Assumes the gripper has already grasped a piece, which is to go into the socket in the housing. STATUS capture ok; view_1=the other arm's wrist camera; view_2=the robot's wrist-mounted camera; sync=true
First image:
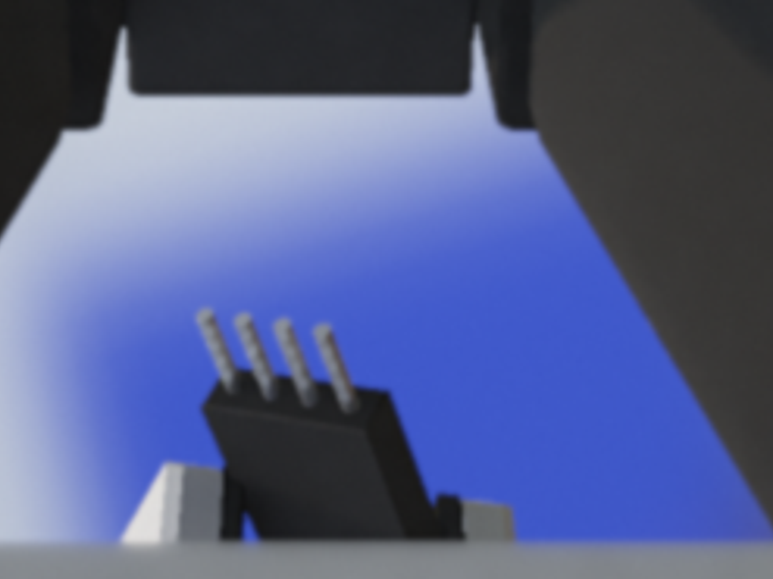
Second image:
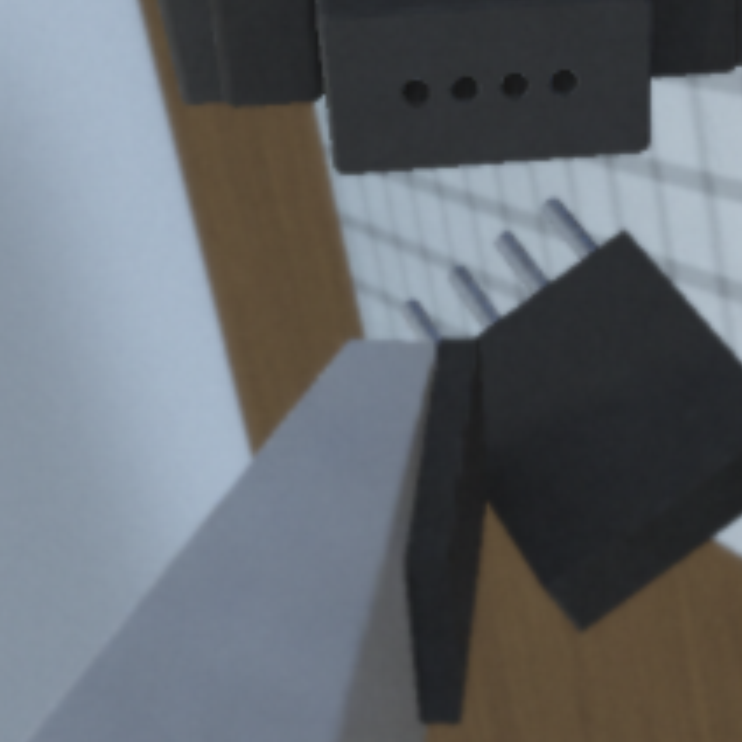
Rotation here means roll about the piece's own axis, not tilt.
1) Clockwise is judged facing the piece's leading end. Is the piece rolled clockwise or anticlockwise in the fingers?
clockwise
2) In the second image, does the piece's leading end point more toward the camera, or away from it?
away
